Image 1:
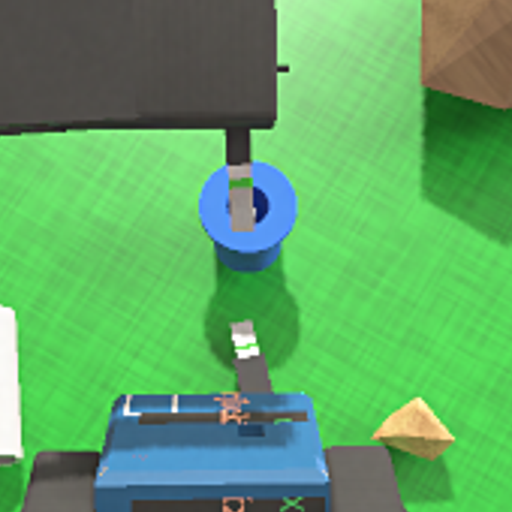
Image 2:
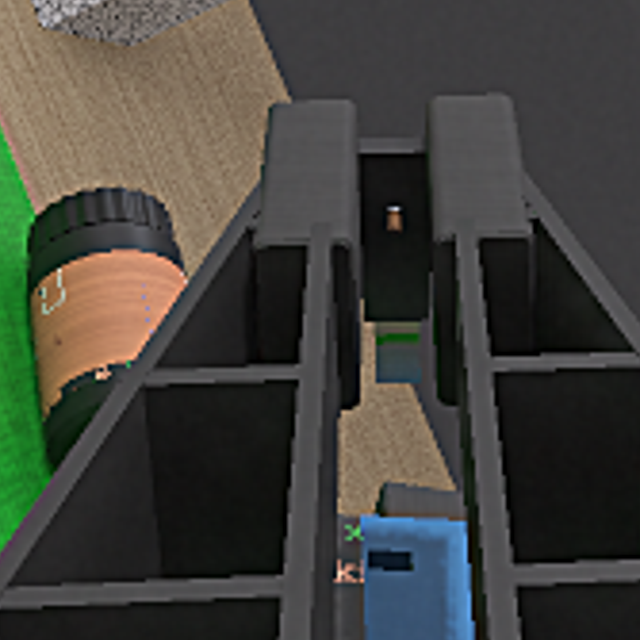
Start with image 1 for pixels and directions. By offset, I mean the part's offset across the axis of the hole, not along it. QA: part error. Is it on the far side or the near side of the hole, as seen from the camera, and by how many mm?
Far side, 2.4 mm
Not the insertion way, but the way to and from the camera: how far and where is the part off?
2.4 mm too far from the camera
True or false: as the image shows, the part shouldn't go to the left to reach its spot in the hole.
True
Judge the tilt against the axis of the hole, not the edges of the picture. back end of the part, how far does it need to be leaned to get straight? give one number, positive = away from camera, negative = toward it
-8°
